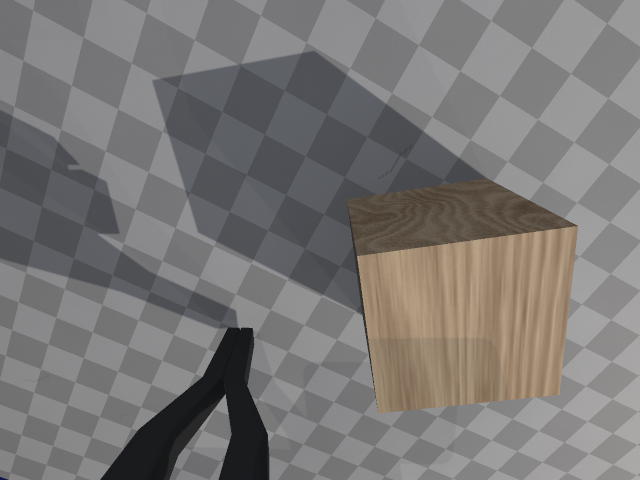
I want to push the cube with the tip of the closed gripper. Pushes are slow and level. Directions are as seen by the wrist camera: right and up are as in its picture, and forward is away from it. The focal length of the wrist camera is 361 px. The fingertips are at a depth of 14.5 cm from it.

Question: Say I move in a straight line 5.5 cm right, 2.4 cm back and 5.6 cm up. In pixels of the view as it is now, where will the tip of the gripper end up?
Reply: (389, 188)

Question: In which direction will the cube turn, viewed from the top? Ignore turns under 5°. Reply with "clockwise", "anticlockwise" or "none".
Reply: clockwise
